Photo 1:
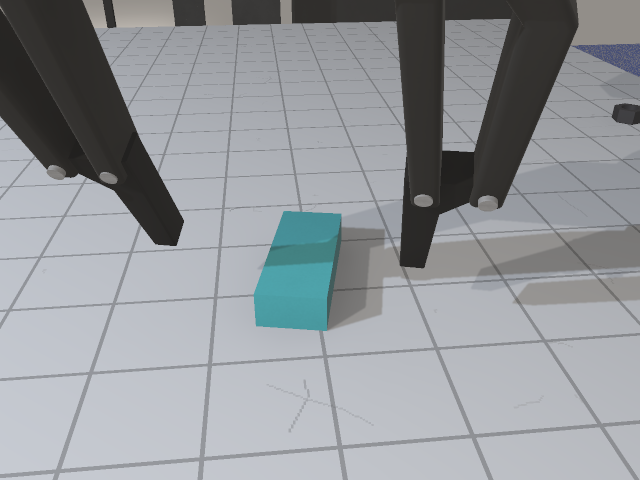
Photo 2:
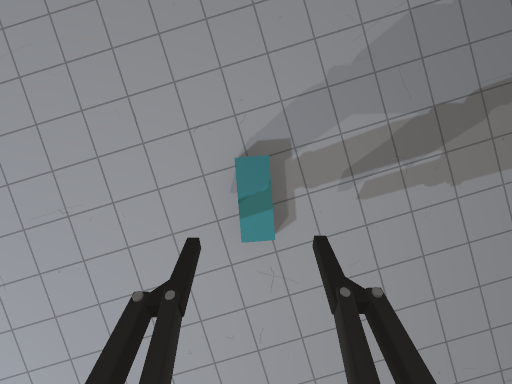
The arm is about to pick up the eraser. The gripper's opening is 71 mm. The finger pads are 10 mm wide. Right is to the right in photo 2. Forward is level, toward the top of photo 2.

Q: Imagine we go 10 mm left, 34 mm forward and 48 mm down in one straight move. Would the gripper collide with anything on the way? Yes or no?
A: Yes
